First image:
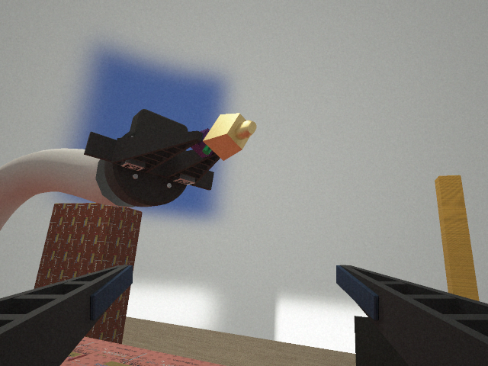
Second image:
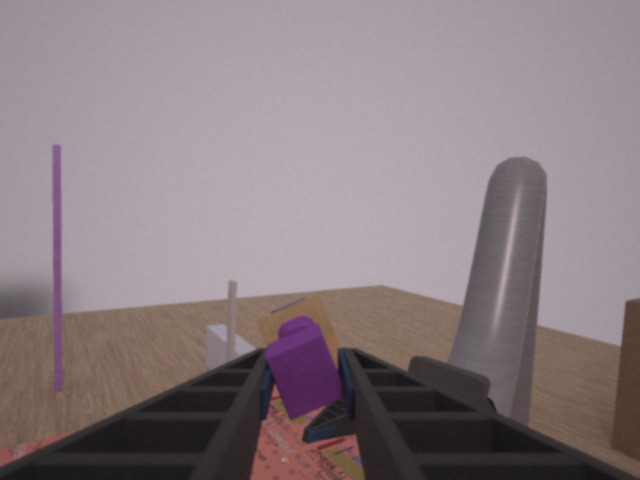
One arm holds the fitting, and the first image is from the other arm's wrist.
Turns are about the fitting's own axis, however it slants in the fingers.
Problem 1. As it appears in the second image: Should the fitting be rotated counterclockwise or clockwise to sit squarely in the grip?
clockwise
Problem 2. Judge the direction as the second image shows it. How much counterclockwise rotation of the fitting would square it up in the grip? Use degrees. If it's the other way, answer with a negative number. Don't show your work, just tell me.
-22
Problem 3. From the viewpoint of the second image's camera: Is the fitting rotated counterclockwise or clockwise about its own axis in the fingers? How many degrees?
22° counterclockwise
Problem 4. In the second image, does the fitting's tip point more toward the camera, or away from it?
away
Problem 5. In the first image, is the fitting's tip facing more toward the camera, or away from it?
toward
